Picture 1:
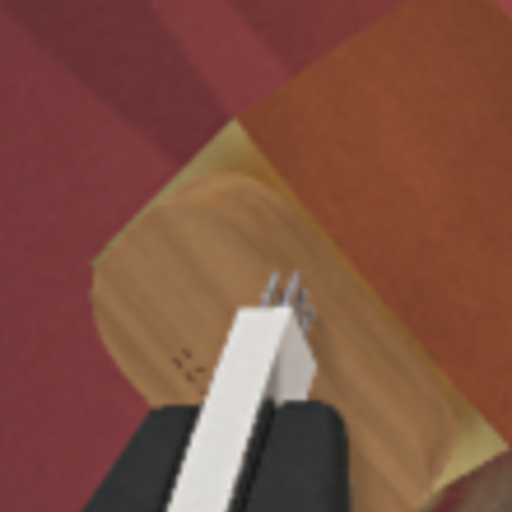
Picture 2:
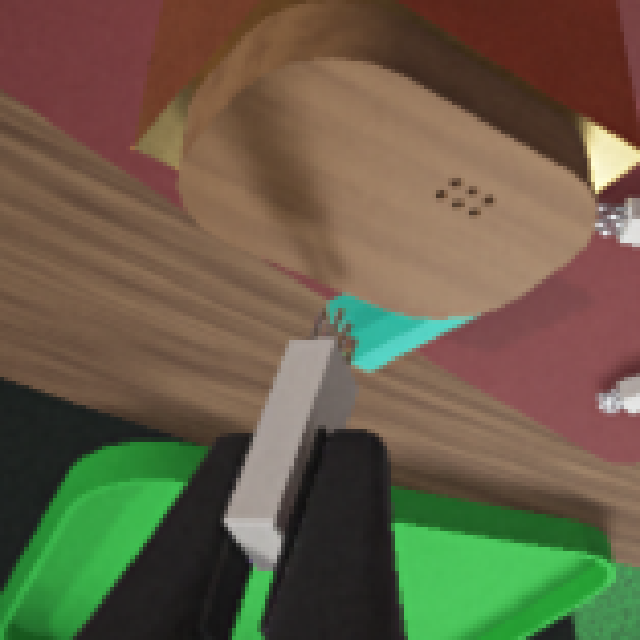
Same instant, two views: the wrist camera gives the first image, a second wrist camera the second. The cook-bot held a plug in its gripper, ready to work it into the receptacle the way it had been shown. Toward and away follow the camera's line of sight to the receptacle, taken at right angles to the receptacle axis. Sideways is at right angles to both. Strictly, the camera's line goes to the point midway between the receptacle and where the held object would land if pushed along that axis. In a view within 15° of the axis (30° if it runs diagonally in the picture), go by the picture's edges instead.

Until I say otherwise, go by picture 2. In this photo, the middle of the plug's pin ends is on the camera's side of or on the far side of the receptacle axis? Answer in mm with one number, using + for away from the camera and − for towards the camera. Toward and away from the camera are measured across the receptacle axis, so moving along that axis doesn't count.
+19.8

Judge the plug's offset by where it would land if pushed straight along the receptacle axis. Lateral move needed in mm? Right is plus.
15.8 mm

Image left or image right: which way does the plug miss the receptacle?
Image left

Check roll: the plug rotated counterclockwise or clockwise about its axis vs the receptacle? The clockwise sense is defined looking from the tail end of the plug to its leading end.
clockwise

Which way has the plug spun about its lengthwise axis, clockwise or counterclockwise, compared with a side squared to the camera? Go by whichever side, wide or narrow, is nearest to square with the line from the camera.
counterclockwise

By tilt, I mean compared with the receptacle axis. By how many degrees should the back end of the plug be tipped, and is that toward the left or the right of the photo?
15°, toward the right.

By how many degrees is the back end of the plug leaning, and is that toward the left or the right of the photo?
15°, toward the left.

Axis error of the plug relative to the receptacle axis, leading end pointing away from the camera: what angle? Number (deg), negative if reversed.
+12

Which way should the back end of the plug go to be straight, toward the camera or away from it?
Away from the camera, by 12°.
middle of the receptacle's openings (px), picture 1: (194, 375)
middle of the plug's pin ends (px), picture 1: (294, 292)
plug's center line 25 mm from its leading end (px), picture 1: (234, 473)
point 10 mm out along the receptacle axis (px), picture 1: (150, 420)
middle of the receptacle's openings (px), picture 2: (465, 198)
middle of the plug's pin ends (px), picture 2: (338, 325)
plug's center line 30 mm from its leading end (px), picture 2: (273, 519)
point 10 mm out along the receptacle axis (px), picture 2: (471, 269)
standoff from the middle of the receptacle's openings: 3.2 mm
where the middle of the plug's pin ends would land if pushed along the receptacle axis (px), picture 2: (338, 304)
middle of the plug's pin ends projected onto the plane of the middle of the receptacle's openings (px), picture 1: (307, 279)
